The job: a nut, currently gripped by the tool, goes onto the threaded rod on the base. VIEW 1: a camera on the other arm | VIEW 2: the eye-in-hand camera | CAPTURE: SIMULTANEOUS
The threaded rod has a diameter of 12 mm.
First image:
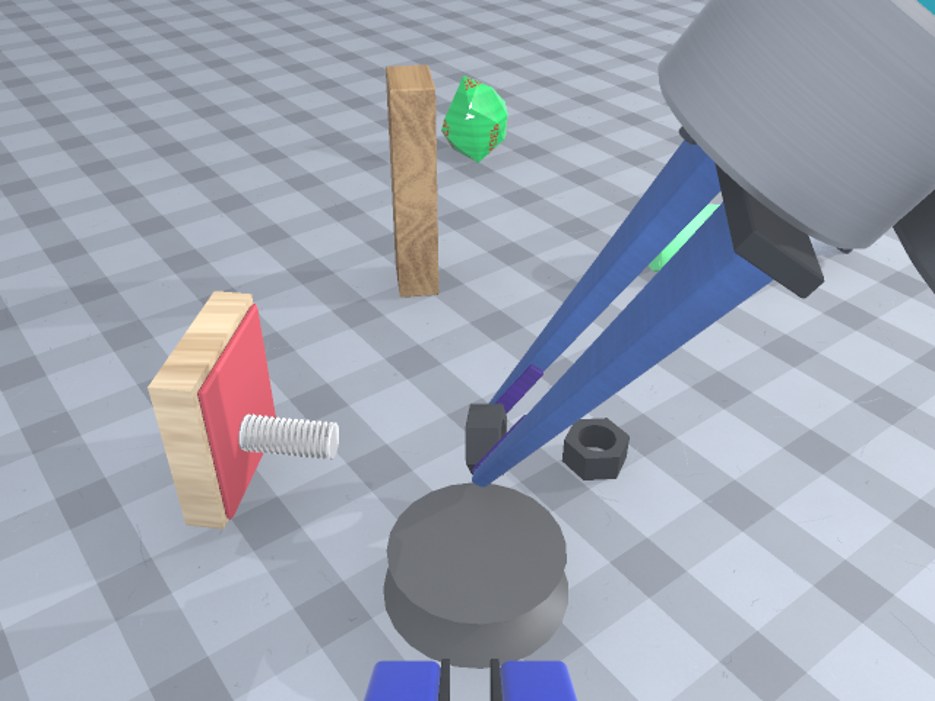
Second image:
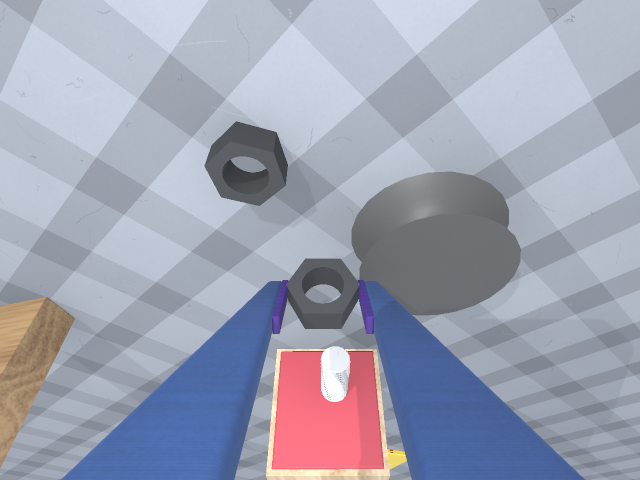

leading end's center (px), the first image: (470, 439)
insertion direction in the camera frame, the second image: [0.00, 0.70, 0.72]
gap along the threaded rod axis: 41.9 mm
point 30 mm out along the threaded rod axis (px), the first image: (429, 450)
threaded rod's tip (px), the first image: (334, 441)
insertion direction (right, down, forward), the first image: [-0.99, -0.09, 0.10]
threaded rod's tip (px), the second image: (335, 358)
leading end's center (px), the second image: (323, 301)

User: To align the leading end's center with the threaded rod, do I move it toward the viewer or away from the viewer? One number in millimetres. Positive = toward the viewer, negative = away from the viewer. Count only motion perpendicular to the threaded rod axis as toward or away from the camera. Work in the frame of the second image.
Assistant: -2.1

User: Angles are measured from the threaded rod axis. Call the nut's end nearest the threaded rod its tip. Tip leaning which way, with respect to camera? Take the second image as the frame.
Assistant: Away from the camera.

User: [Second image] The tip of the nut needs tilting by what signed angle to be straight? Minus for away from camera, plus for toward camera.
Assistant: +5.9°
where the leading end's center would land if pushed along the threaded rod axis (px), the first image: (338, 426)
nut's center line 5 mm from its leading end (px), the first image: (486, 439)
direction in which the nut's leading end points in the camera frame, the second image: [0.00, 0.62, 0.78]

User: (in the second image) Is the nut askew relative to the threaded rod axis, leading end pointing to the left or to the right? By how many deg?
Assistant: 0.0°

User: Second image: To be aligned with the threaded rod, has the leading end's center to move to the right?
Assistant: yes

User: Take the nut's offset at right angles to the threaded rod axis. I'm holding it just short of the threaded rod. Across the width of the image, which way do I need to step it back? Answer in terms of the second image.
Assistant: To the right.
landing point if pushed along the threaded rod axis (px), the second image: (323, 363)
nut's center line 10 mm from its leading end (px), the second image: (323, 284)
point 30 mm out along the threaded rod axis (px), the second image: (337, 316)
